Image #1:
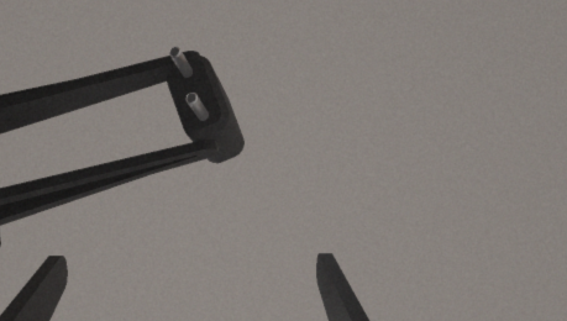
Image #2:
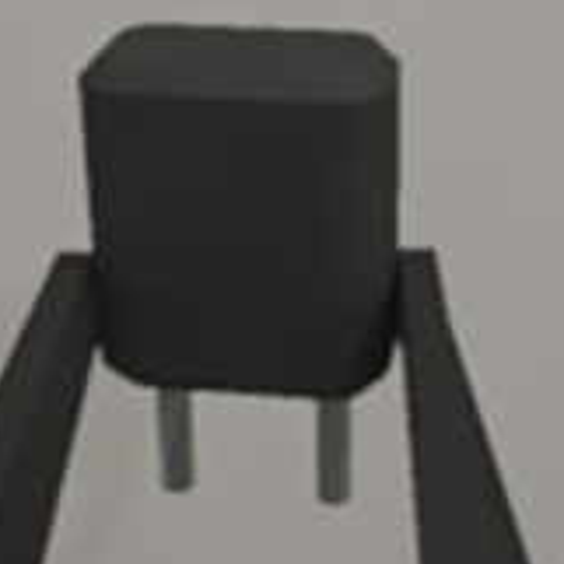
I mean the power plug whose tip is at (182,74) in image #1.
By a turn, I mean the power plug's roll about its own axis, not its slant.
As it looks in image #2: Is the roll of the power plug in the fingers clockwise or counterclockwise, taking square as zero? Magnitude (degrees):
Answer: Clockwise, 9°
